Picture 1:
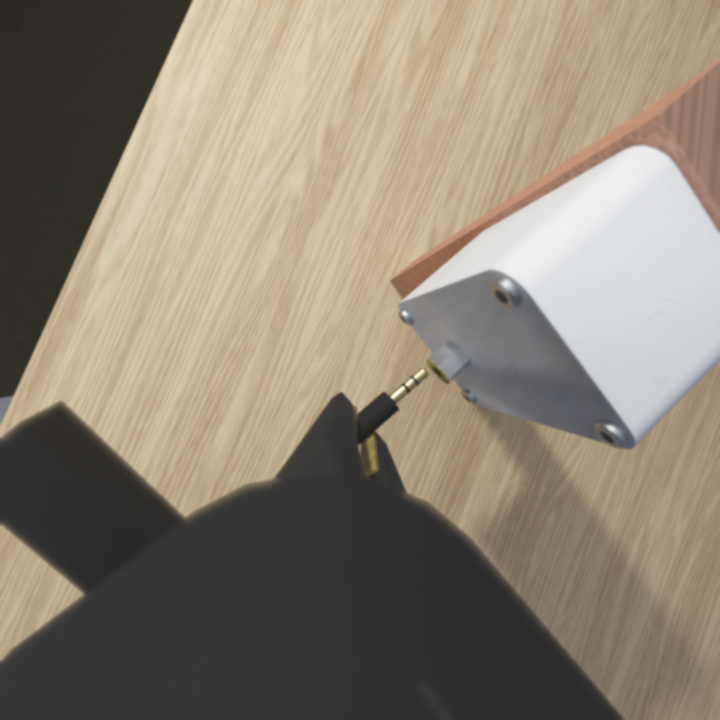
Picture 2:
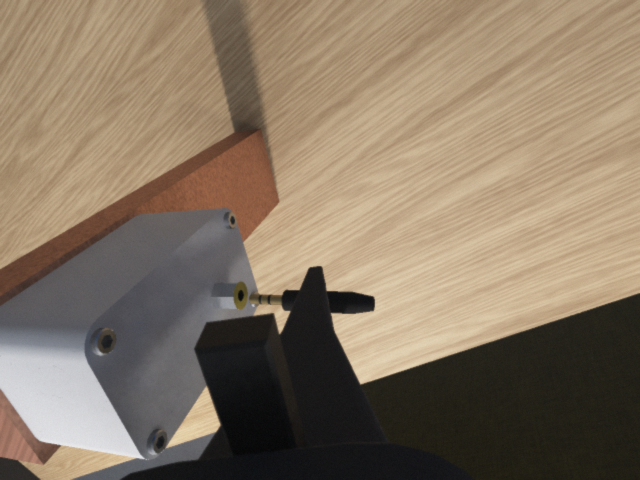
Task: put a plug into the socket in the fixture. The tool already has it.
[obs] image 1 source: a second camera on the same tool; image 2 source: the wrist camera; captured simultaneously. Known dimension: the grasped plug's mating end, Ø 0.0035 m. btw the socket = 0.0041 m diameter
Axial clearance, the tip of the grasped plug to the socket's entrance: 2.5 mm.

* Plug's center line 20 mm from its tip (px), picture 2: x=301, y=300
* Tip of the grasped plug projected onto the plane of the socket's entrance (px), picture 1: x=431, y=365

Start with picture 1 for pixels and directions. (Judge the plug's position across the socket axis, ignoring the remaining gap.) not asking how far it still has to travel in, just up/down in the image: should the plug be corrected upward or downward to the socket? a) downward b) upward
a

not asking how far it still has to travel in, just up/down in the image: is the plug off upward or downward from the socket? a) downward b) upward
b
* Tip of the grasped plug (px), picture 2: x=250, y=298
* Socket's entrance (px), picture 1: x=437, y=371
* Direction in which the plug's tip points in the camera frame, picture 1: [0.76, -0.63, 0.15]
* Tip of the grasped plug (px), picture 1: x=425, y=371
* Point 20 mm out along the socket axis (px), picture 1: x=389, y=415

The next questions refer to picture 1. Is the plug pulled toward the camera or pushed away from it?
pushed

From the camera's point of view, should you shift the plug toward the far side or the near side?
The near side
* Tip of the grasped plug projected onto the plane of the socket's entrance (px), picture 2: x=244, y=298
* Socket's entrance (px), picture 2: x=240, y=295
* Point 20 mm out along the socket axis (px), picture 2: x=292, y=295
